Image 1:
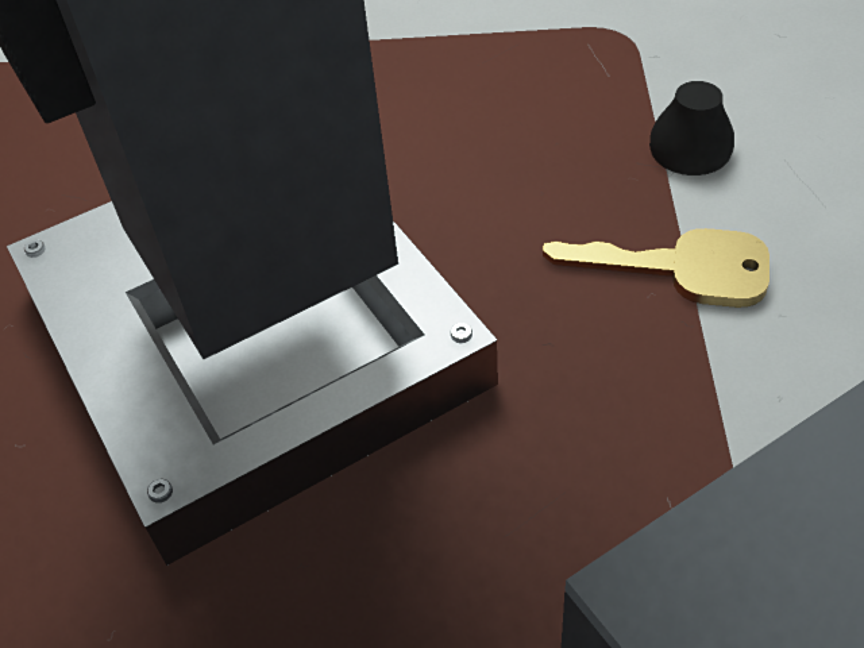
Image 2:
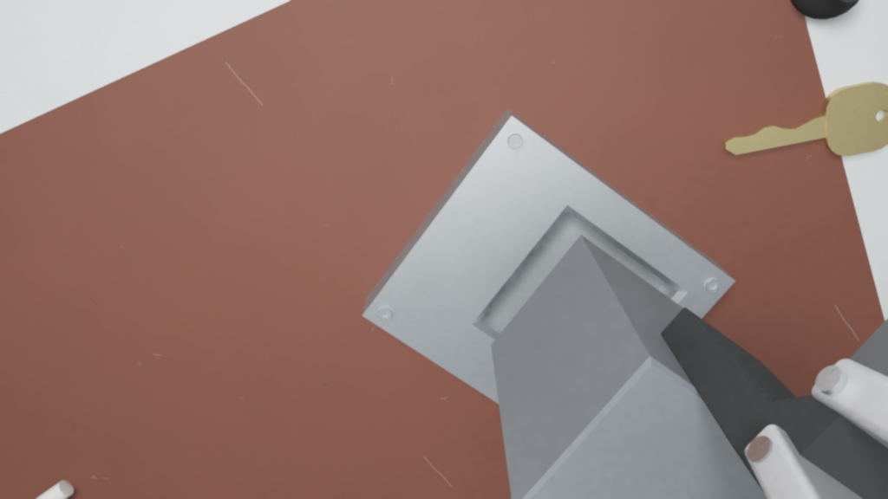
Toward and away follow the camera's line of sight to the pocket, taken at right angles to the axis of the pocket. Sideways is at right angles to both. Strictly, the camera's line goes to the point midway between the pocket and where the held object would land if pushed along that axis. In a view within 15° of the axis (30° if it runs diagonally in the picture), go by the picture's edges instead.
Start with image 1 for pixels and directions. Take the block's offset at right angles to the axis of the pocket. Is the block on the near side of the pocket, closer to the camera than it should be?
No
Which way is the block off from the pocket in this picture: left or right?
right
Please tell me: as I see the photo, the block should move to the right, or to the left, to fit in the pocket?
To the left
